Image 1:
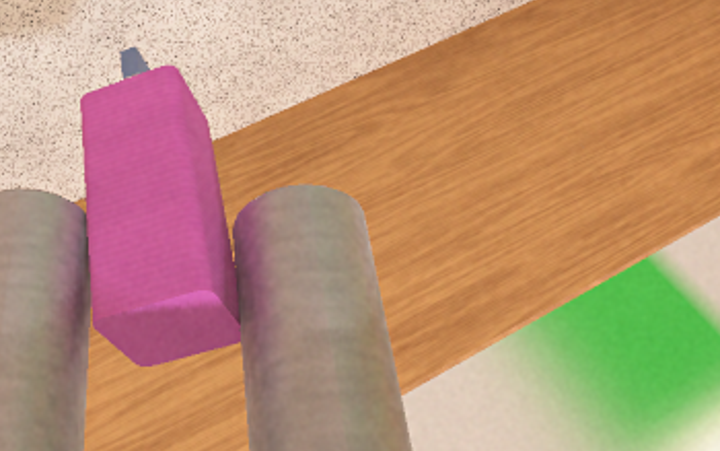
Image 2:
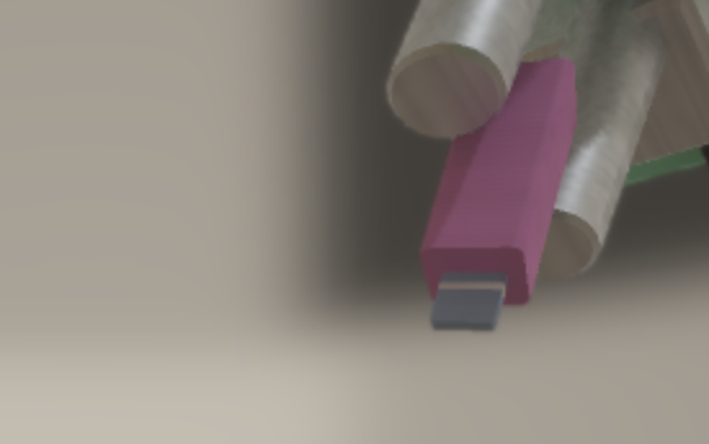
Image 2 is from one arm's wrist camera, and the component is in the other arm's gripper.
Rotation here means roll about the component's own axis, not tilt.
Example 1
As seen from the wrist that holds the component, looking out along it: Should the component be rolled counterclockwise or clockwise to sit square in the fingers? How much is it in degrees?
Clockwise, 22 deg
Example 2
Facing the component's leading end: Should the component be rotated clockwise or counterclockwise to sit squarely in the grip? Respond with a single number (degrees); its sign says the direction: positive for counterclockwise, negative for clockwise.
+22
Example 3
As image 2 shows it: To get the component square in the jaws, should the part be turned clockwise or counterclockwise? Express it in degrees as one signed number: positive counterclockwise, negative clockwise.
+22
